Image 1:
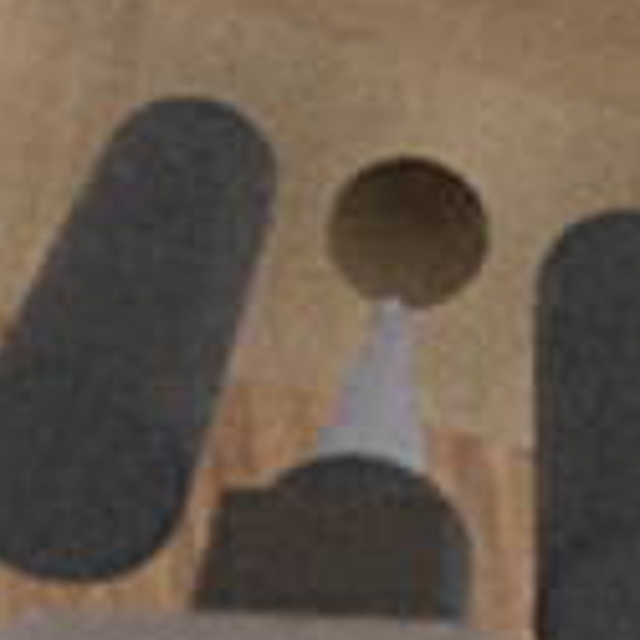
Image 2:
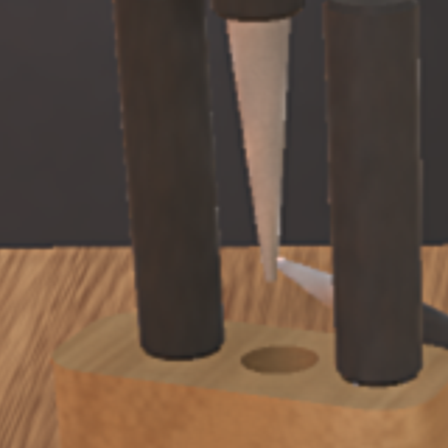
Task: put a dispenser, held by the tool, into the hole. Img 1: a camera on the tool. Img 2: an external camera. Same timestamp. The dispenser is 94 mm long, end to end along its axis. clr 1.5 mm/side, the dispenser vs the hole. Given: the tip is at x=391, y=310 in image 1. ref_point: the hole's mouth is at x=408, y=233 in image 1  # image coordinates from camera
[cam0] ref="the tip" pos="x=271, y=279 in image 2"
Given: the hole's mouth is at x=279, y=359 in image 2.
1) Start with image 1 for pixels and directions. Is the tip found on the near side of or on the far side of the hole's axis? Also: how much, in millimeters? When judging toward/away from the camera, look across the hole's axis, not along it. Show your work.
Image 1: tip at x=391, y=310, hole at x=408, y=233
Image 2: tip at x=271, y=279, hole at x=279, y=359
Let g be the gap along the axis, d the offset away from image 1's camera, and s the offset to the right in image 1
s ≈ -0.4 mm
In image 1 it looks 5.3 mm out along the axis: 0.32 g + 0.95 d = 5.3
In image 2 it looks 11.8 mm out along the axis: 0.93 g - 0.34 d - 0.11 s = 11.8
Solving: g = 13.1 mm, d = 1.2 mm
Answer: 1.2 mm to the far side
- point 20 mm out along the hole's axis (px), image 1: x=394, y=329
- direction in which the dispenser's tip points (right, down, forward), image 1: [0.02, -0.33, 0.94]
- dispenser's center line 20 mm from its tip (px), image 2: x=264, y=146
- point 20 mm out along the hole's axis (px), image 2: x=273, y=231
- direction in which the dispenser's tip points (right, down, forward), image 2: [0.01, 0.88, 0.48]
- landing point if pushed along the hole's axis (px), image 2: x=275, y=362
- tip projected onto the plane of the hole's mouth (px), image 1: x=401, y=249
